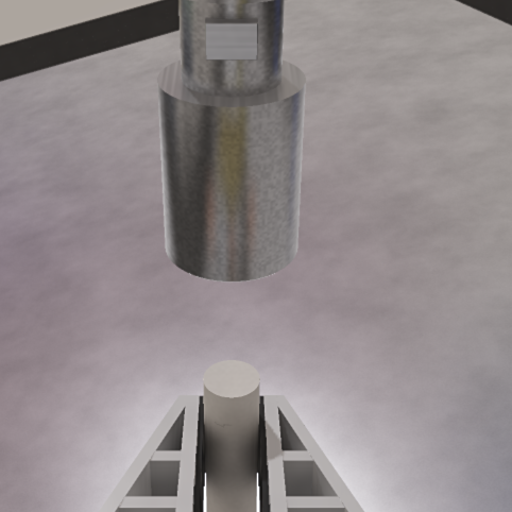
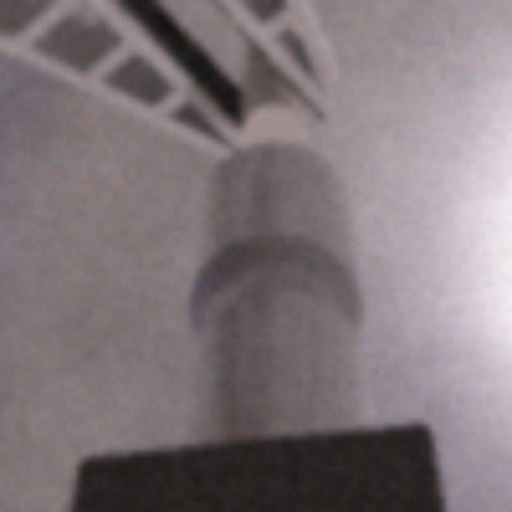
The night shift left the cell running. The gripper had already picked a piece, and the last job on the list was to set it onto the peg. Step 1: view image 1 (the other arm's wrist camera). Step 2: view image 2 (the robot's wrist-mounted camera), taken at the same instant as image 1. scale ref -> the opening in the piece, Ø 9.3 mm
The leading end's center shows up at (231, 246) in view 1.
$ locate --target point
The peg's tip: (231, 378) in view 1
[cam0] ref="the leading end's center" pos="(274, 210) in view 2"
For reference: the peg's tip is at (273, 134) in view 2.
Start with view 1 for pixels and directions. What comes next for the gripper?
It's lined up and straight, so slide it straight on.
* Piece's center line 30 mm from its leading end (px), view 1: (231, 31)
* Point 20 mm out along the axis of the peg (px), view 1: (231, 268)
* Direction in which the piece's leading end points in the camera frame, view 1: [0.00, 0.84, 0.54]
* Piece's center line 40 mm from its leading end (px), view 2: (275, 394)
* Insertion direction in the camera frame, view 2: [0.01, -0.65, 0.76]
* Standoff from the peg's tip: 24 mm
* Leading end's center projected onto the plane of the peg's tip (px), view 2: (273, 134)
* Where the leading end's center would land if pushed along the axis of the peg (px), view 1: (231, 378)
